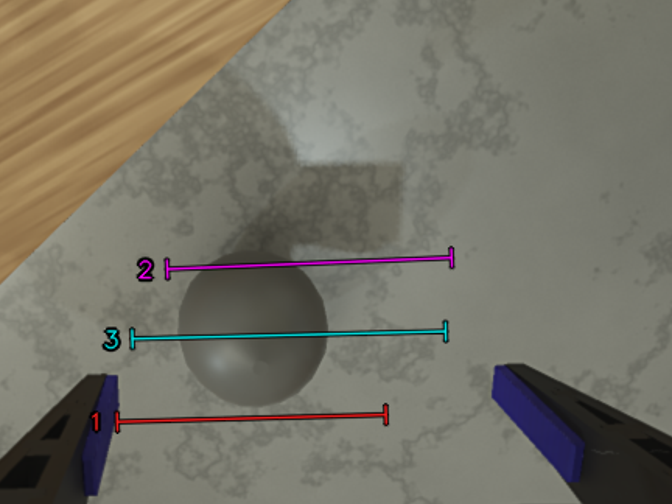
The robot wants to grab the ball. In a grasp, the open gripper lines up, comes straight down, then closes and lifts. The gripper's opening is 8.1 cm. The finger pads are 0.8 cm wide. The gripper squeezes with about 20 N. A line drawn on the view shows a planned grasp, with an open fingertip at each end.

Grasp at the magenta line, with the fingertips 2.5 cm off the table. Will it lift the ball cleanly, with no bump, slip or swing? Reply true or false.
false
